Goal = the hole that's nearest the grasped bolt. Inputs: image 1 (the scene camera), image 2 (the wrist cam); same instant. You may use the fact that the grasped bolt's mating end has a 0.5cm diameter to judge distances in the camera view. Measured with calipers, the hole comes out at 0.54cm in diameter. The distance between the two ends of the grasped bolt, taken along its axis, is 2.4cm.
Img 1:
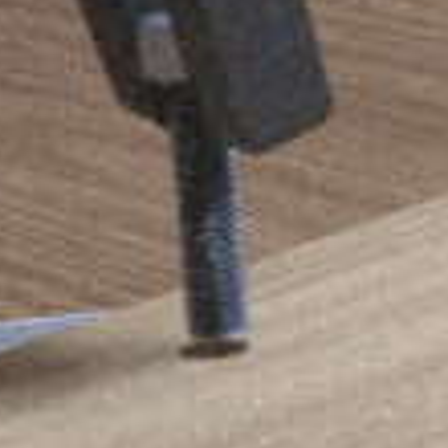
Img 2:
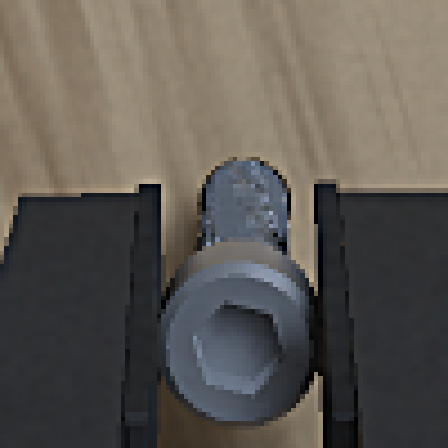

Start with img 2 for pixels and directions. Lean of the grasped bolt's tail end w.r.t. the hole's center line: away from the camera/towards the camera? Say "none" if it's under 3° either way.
none
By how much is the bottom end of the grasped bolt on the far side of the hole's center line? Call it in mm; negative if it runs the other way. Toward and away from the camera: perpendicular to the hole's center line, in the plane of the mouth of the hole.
-1
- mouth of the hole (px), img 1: (214, 349)
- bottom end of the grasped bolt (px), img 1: (218, 333)
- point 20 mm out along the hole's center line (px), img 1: (187, 87)
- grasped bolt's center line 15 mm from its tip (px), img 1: (201, 136)
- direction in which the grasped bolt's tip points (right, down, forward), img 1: [0.09, 0.97, 0.23]
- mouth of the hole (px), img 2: (245, 205)
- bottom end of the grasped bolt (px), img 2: (244, 201)
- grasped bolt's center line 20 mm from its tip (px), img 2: (239, 320)
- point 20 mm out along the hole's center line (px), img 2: (247, 332)
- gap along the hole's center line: 1 mm
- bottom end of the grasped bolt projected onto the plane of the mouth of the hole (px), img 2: (244, 195)
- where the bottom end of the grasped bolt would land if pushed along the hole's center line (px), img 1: (220, 348)
